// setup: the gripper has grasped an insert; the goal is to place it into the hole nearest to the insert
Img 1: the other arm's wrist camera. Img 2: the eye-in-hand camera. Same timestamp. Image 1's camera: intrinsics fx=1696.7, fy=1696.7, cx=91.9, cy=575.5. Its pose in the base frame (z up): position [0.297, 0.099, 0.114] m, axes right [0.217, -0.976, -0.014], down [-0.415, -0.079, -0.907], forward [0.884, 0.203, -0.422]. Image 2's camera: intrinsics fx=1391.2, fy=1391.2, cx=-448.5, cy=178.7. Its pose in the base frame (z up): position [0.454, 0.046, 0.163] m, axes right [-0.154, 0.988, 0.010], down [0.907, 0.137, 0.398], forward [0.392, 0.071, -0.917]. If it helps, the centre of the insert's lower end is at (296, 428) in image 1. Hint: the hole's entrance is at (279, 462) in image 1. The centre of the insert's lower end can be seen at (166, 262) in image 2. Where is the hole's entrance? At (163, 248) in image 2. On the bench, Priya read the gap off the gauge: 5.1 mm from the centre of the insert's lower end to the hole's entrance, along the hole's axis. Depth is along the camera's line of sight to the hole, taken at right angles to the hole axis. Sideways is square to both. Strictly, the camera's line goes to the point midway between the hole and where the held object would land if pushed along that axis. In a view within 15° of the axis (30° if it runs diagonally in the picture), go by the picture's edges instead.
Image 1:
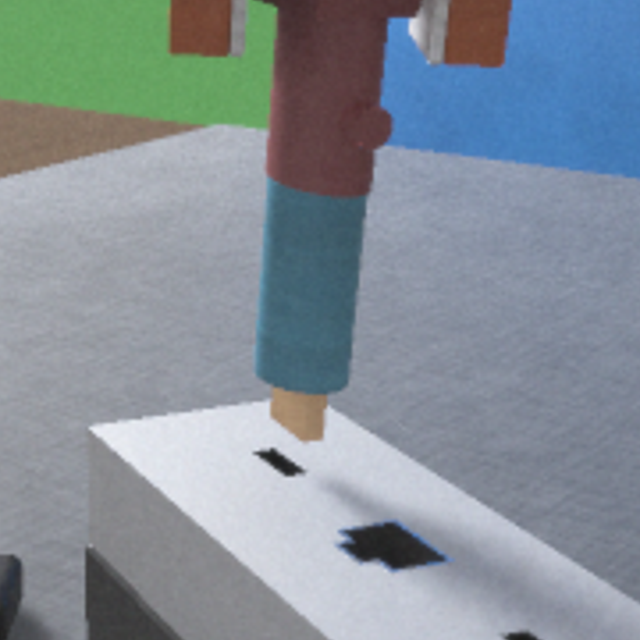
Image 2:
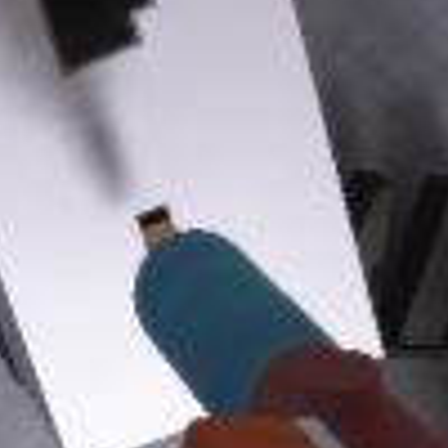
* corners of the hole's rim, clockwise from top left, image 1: (251, 451), (274, 448), (308, 473), (285, 476)
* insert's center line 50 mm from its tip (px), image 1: (330, 34)
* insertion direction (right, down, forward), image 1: [0.01, 0.91, 0.42]
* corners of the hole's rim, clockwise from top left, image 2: (135, 215), (166, 203), (190, 280), (160, 292)
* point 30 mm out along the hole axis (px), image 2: (307, 403)
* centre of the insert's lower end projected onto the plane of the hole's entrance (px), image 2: (146, 241)
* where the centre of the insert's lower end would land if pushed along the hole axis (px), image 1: (294, 464)

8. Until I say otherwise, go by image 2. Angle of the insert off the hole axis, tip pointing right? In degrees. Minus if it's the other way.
1

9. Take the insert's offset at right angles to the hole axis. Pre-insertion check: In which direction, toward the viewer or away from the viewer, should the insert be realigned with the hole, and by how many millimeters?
Away from the viewer, 2.0 mm

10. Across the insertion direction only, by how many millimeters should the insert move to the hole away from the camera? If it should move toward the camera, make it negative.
+2.0 mm

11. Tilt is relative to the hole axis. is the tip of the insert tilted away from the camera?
yes

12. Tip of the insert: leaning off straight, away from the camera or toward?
Away
